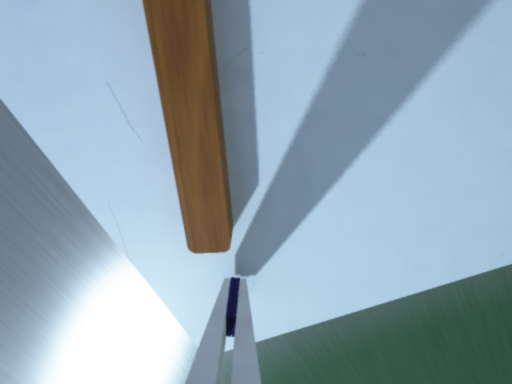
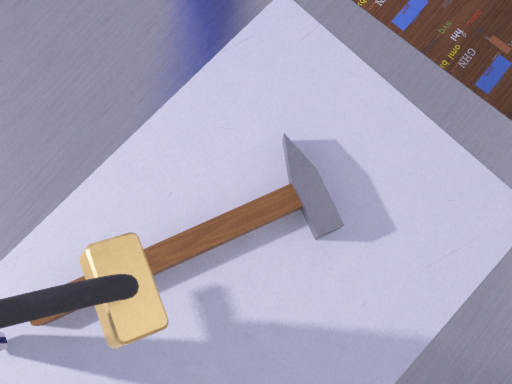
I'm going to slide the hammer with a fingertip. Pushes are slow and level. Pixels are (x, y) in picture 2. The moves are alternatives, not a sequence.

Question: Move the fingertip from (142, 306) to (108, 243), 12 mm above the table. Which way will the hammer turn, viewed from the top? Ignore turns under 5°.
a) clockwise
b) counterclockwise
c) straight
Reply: a

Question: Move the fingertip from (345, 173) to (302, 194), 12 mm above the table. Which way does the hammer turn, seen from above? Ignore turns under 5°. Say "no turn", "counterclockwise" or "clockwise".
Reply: no turn

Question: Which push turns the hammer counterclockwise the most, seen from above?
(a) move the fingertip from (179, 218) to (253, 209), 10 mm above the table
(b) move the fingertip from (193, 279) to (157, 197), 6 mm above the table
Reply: (a)

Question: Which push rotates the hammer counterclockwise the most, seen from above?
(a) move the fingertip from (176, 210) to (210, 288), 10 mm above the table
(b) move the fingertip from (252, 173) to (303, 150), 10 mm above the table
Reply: (a)
